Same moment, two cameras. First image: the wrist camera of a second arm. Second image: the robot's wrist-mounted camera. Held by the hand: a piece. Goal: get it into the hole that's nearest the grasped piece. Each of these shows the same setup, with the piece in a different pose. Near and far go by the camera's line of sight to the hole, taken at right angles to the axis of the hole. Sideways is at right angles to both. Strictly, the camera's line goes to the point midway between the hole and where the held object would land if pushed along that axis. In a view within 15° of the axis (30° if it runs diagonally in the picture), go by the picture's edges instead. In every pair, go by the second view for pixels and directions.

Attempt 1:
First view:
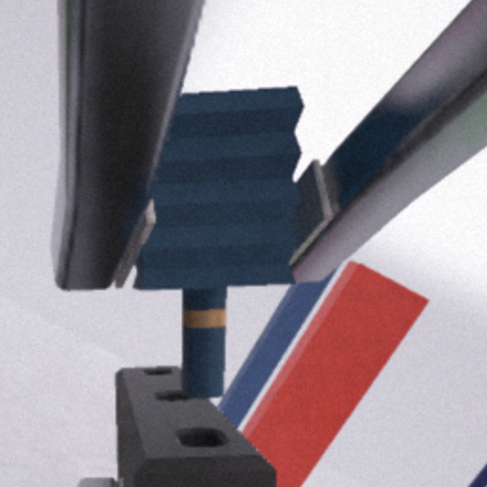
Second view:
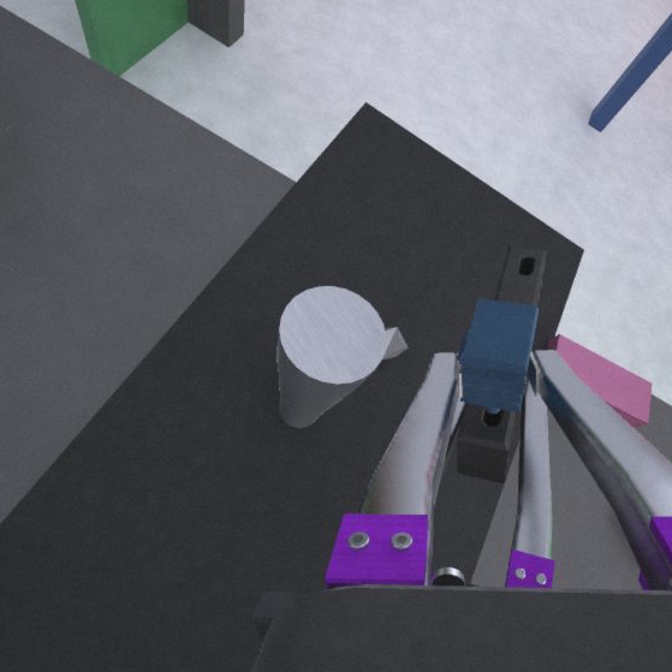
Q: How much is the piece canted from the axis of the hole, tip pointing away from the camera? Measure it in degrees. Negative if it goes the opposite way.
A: 0

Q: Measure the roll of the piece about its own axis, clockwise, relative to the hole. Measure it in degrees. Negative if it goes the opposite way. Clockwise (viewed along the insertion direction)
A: 0

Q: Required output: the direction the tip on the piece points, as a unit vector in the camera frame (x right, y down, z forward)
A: [0.10, 0.59, 0.80]

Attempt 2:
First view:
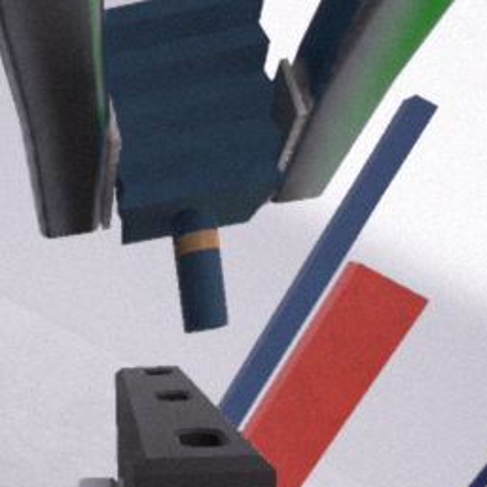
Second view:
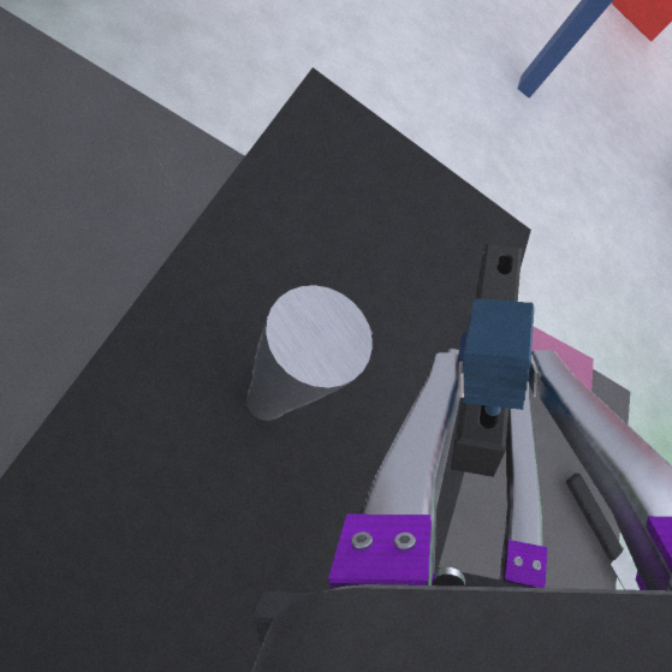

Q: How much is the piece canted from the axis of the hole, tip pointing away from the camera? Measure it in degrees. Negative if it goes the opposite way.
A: -6

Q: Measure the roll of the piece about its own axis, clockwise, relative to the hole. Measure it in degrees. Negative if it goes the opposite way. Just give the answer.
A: 1

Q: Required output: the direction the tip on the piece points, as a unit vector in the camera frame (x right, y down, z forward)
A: [0.09, 0.64, 0.76]

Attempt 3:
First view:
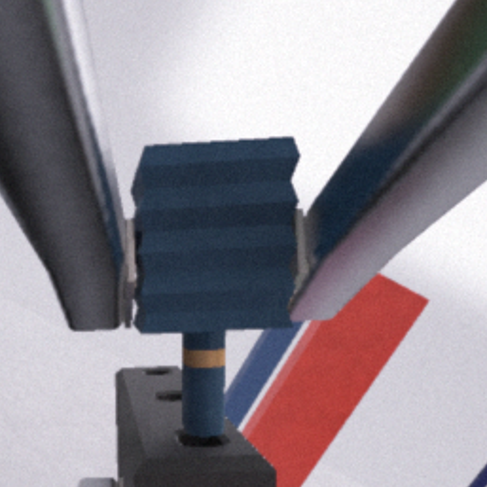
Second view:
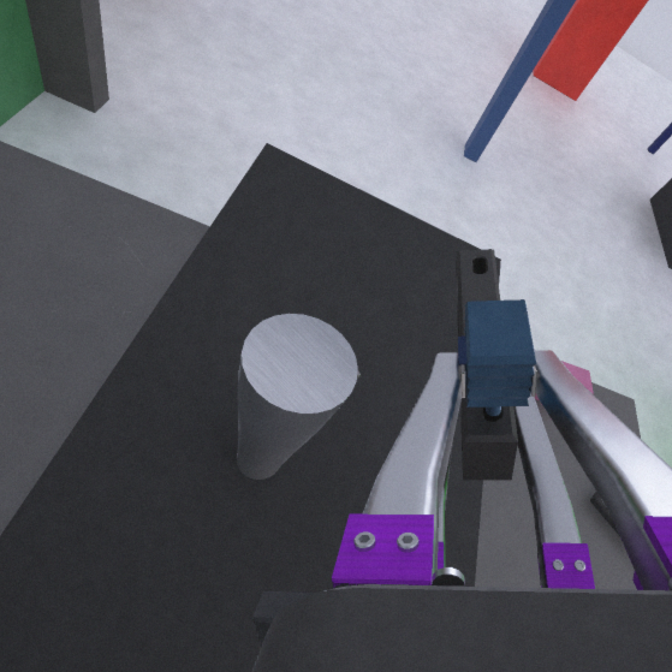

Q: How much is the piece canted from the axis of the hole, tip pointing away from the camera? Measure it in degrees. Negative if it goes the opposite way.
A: 0

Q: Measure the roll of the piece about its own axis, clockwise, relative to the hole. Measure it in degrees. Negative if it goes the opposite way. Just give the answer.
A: 0

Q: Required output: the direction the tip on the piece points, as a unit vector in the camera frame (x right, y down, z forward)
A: [0.09, 0.64, 0.76]
